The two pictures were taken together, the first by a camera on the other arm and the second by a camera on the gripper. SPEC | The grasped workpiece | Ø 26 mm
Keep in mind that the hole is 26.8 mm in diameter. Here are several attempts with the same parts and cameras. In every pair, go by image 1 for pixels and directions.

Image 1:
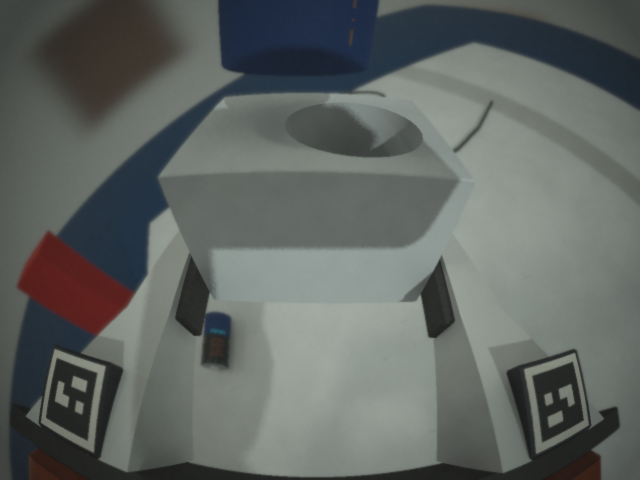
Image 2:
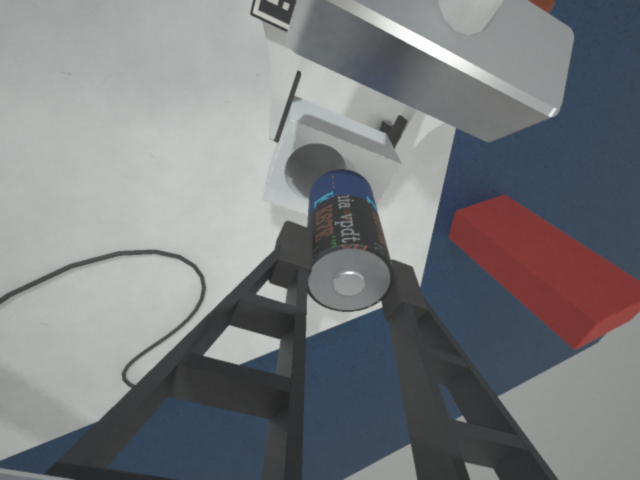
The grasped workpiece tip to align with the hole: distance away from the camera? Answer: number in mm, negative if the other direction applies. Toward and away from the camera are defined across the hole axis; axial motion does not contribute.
-0.8
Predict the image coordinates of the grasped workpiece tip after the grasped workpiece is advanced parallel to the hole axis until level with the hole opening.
(296, 120)

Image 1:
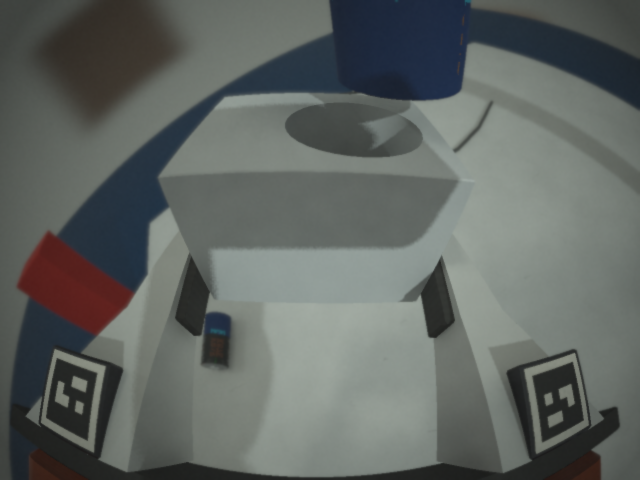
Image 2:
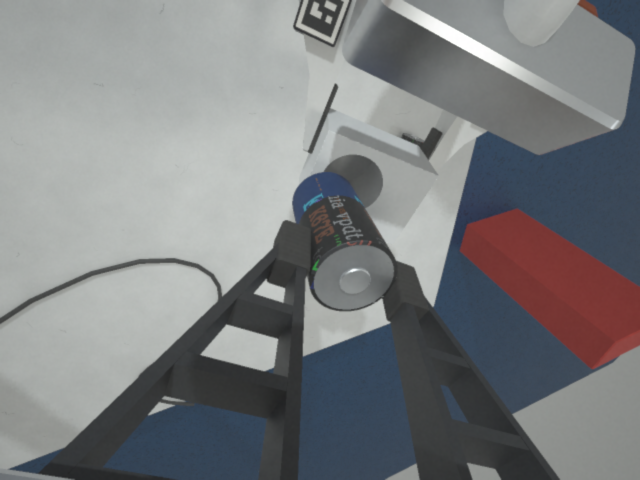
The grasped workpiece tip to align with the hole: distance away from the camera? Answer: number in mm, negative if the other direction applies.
-9.5
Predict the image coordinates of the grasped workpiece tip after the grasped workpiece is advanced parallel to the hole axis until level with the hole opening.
(394, 114)

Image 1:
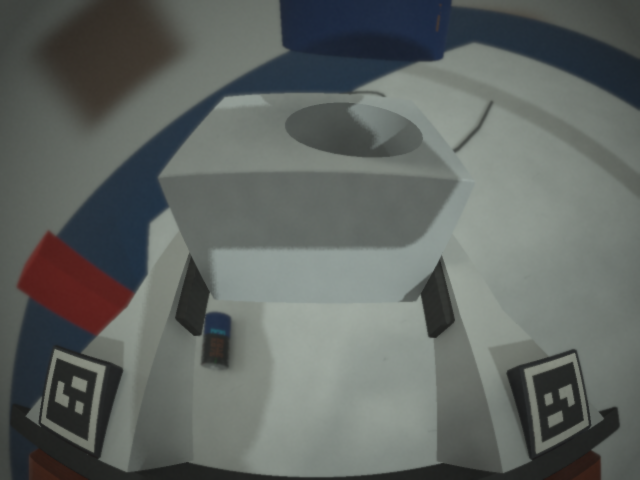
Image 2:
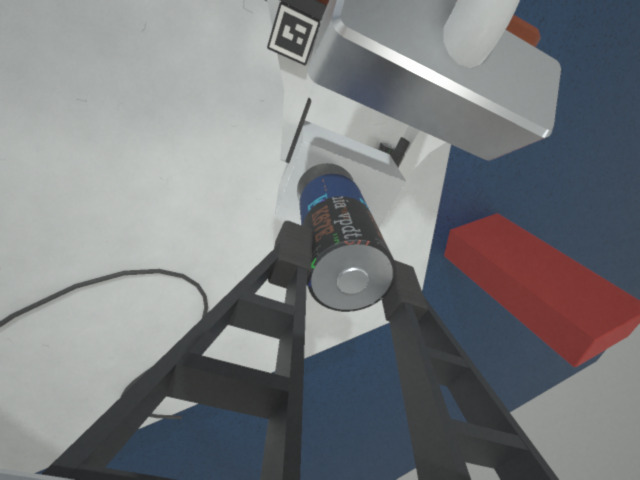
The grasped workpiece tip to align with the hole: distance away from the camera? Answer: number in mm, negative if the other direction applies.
2.3
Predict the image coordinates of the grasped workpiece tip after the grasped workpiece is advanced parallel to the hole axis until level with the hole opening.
(355, 128)

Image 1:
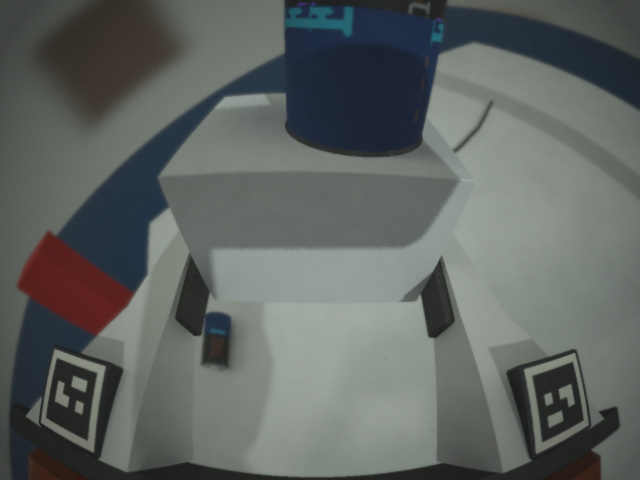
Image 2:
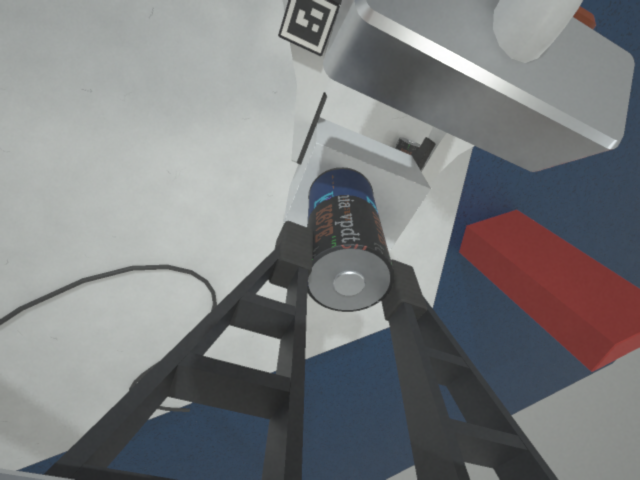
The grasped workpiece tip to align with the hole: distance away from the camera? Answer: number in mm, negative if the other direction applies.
0.0
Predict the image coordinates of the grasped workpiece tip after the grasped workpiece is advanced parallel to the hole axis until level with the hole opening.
(354, 123)
